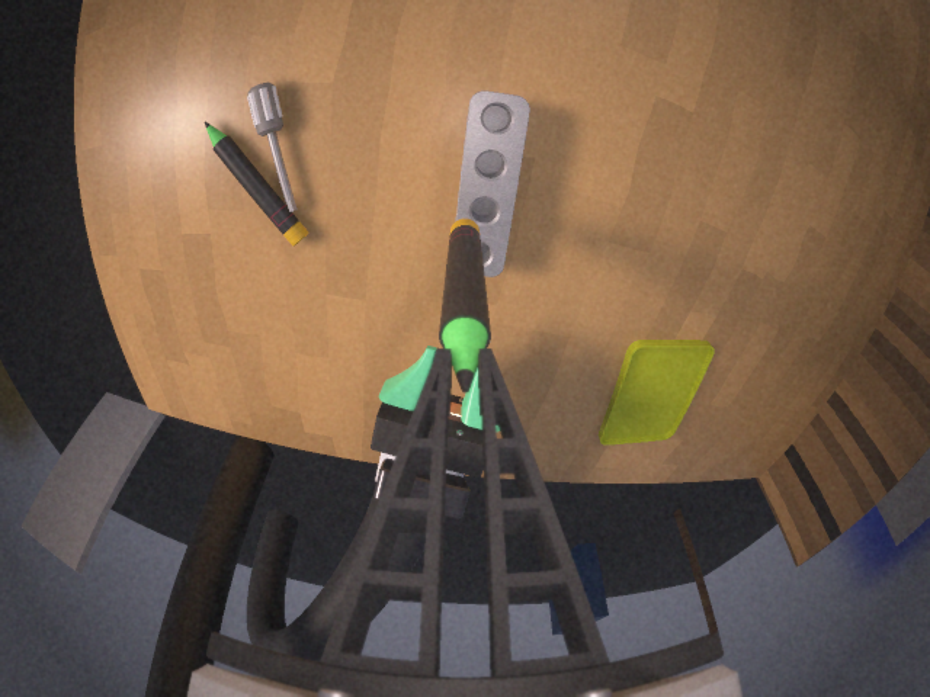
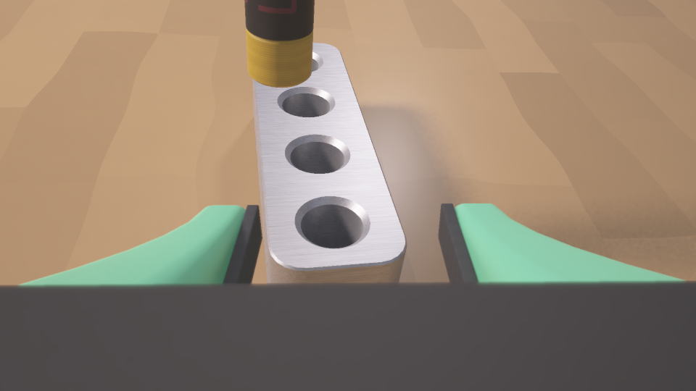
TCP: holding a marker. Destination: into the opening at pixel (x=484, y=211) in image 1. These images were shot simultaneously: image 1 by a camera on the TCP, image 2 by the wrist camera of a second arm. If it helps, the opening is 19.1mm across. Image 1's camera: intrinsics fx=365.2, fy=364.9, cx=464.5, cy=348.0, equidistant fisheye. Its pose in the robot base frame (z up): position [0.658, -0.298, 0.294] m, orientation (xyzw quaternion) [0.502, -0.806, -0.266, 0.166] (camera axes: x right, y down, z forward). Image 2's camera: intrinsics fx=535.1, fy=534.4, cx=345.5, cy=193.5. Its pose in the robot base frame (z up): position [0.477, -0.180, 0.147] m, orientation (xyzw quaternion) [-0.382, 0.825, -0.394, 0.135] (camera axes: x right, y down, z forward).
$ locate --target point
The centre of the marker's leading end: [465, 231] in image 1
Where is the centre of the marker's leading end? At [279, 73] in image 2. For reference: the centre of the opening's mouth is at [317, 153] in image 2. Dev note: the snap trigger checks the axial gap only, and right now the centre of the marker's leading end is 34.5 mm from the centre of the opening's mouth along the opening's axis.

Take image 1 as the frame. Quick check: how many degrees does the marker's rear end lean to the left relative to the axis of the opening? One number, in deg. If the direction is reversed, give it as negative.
0.0
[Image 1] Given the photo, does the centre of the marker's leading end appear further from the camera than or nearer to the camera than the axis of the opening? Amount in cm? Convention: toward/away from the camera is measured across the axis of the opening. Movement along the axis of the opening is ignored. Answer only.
0.31 cm further
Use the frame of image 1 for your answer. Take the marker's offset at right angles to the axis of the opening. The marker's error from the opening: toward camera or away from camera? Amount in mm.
Away from camera, 3.1 mm.
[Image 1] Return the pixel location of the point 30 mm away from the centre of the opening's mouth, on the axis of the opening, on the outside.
[486, 223]
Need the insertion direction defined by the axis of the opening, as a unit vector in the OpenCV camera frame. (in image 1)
[0.00, -0.60, 0.80]
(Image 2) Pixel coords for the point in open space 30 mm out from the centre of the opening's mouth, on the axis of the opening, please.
[321, 76]
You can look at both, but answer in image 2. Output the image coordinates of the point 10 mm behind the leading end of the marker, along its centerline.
[279, 41]
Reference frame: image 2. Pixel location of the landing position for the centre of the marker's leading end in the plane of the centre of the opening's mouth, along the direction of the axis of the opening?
[280, 165]
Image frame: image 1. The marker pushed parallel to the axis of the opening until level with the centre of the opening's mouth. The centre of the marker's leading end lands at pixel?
[465, 217]
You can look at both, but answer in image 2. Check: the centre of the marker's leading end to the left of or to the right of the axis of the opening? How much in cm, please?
1.27 cm left
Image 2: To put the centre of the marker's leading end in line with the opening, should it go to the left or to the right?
Right
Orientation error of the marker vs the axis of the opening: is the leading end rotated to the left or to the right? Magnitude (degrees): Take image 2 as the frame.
0.0°
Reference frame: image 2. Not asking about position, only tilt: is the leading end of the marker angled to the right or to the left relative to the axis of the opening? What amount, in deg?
0.0°
